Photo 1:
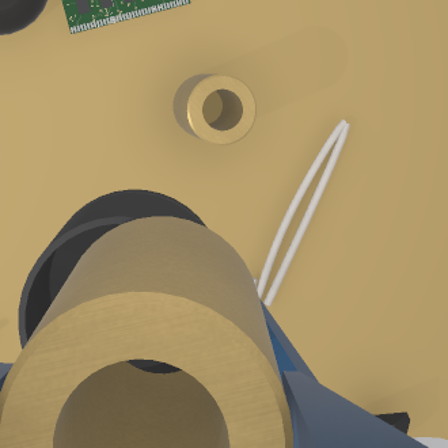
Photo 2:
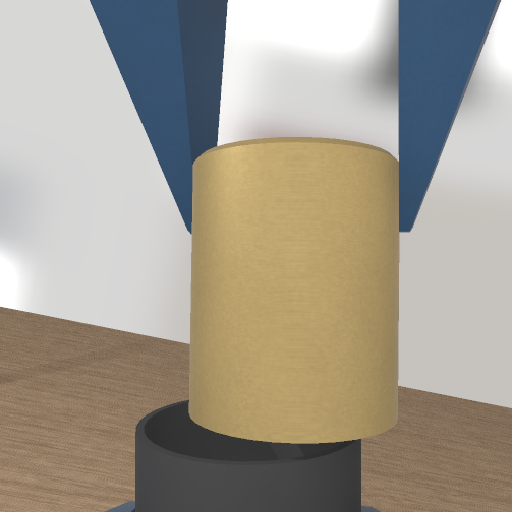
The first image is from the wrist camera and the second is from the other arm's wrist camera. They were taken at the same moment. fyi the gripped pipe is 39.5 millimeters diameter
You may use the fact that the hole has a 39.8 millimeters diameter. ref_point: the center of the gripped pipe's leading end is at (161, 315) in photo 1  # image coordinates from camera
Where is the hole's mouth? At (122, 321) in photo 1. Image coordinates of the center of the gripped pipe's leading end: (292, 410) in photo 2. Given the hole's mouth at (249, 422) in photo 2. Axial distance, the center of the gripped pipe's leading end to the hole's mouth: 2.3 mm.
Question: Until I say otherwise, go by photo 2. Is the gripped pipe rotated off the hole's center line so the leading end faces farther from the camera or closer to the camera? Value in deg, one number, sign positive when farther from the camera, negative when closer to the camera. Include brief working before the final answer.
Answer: If it were straight, the gripped pipe would be seen about 74° from end-on
It's seen about 76° from end-on
Its back end leans 76 - 74 = 2° farther from the camera, so its leading end points closer to the camera
So: -2
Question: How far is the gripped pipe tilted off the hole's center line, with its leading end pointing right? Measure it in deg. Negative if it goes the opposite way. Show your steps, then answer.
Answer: Leading end at (292, 410)
30 mm back along its center line: (294, 255)
If it were straight, that would be at (293, 255)
The difference has a component of 1.3 px right
At about 5.17 px/mm, that's 1.3 / 5.17 = 0.3 mm
Its back end leans asin(0.3 / 30) = 1° that way, so its leading end points left
So: -1
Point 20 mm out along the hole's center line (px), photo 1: (109, 366)
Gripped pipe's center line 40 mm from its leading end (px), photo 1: (145, 417)
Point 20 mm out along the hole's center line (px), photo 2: (249, 318)
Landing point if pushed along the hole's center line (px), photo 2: (292, 422)
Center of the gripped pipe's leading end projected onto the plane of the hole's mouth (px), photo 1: (161, 311)
